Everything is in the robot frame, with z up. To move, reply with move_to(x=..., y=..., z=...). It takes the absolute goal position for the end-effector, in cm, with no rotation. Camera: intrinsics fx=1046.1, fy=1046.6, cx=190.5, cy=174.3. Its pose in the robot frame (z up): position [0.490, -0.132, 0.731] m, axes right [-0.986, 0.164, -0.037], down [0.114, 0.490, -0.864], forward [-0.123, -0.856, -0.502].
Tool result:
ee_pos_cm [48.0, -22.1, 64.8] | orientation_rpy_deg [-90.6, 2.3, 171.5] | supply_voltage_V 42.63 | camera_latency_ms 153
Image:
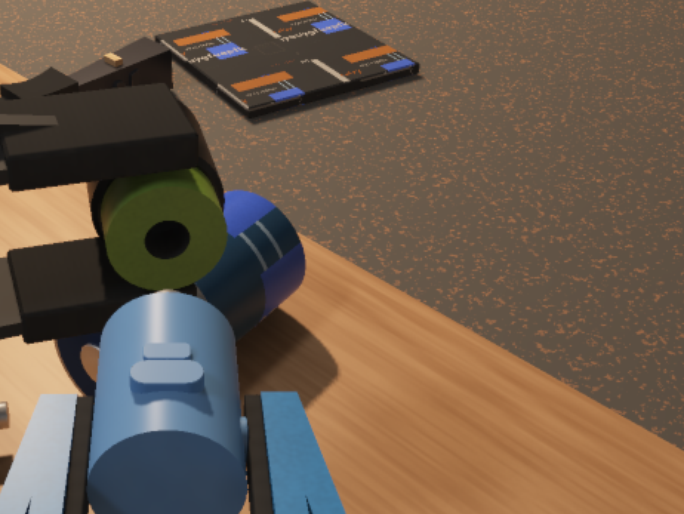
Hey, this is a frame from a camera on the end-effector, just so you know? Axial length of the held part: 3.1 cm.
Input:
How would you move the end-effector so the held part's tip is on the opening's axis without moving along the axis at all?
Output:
move_to(x=47.7, y=-22.1, z=64.1)
